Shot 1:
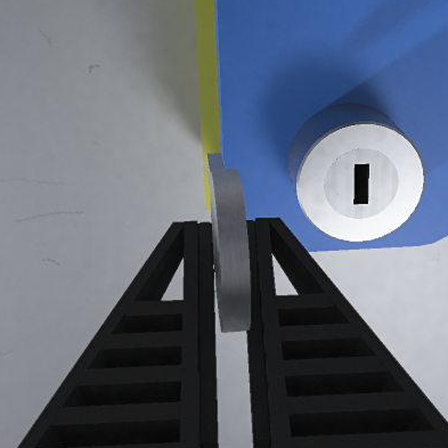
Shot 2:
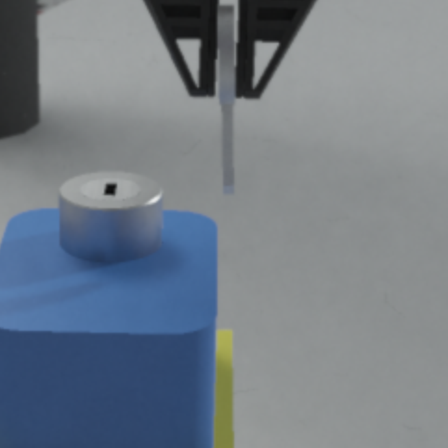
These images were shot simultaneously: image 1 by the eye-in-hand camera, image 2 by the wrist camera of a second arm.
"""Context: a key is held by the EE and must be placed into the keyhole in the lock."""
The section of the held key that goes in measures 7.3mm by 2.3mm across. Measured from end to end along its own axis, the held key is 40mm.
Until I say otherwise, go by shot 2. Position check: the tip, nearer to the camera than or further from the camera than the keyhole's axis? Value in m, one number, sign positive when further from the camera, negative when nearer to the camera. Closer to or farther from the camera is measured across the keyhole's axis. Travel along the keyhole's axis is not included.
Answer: -0.006
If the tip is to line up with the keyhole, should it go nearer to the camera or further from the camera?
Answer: further
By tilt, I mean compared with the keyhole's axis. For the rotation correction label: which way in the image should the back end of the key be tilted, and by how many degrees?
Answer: Right, 2°
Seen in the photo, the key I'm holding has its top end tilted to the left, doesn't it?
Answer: Yes
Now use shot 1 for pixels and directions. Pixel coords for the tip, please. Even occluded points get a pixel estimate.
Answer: [213, 167]
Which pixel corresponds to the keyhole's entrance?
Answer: [361, 184]
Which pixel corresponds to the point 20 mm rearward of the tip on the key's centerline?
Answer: [222, 215]
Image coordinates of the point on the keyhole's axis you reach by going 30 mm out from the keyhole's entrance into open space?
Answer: [411, 266]
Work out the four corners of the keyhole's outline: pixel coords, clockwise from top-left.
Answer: [354, 164], [369, 163], [368, 203], [353, 204]
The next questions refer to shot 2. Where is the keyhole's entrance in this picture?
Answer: [110, 189]
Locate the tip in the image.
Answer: [228, 192]
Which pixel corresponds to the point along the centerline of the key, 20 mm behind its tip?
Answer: [227, 103]
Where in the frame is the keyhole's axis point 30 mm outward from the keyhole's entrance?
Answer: [109, 56]
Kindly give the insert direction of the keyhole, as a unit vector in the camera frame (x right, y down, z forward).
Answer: [0.01, 0.89, 0.45]
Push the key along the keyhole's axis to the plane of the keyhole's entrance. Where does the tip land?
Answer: [228, 200]
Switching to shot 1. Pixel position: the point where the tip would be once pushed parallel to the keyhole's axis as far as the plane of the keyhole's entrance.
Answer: [213, 163]
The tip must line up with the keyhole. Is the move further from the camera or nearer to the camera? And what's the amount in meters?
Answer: 0.013 m further
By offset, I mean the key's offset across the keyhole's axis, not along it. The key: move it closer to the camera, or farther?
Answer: Farther
